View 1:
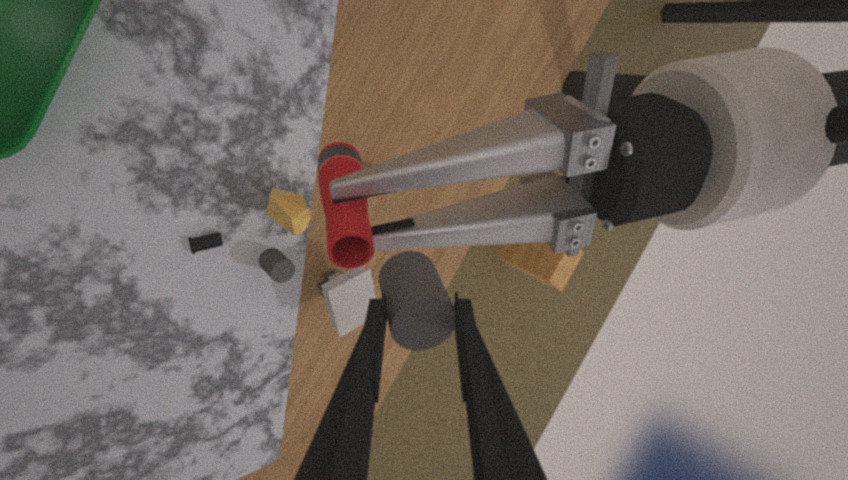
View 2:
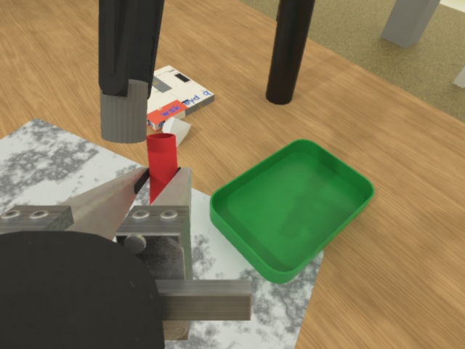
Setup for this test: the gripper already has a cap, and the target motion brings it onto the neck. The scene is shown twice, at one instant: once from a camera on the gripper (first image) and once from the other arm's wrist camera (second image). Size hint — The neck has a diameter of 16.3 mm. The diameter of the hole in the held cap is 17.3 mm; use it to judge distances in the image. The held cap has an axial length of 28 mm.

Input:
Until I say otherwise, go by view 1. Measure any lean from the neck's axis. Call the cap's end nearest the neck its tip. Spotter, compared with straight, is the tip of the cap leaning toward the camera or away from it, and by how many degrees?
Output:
Away from the camera, 7.6°
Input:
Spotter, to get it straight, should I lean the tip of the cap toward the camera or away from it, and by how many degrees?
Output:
Toward the camera, 7.6°
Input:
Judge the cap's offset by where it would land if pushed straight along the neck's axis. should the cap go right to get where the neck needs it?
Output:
no
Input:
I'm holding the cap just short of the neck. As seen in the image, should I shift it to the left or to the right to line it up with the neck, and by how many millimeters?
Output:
To the left, 18 mm
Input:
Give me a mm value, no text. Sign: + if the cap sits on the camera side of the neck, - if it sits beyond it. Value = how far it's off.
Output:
-14
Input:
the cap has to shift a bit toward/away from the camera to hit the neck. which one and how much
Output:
toward, 14 mm
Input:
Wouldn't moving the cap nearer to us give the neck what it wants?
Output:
Yes
